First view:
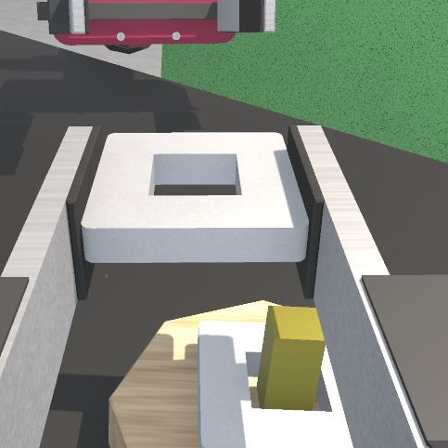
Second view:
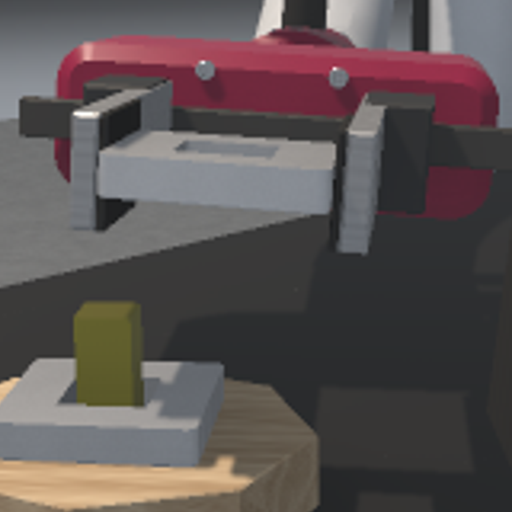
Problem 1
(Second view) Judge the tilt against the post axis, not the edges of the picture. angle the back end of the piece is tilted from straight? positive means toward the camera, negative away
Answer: -2°
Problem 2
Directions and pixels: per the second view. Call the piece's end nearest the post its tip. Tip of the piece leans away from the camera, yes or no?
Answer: No
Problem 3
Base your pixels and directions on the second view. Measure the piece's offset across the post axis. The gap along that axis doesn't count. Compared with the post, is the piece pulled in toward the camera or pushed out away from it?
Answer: Pulled in
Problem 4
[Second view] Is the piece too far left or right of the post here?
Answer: right
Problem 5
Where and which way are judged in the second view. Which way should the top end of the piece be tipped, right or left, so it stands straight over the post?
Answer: It should be tipped left.
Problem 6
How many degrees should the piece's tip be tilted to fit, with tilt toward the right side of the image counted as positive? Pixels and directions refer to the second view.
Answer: 5°
